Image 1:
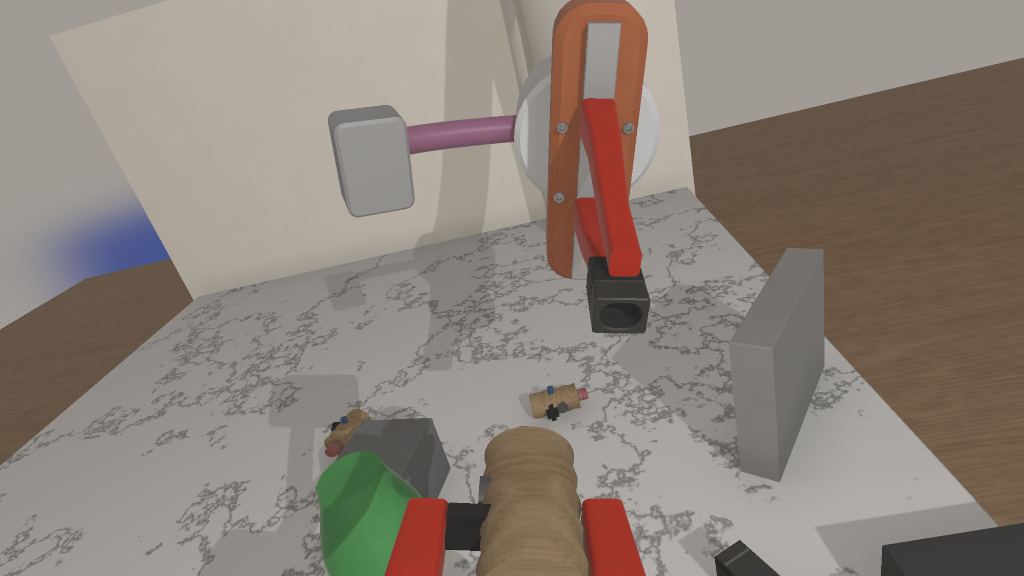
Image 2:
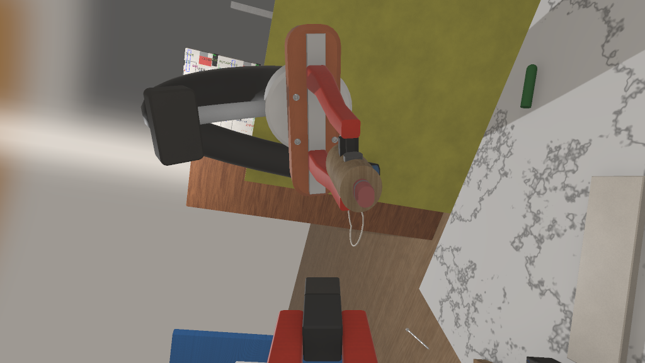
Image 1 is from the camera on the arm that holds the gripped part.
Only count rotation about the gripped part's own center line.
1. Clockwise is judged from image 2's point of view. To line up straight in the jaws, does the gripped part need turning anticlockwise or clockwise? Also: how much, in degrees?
Clockwise, 3 degrees

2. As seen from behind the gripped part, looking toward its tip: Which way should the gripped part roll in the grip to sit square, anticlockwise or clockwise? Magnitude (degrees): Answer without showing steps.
Anticlockwise, 3 degrees

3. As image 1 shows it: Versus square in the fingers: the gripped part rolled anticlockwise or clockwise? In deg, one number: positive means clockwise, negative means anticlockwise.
3

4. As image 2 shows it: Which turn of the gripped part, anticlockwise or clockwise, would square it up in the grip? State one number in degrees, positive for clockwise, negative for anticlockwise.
3
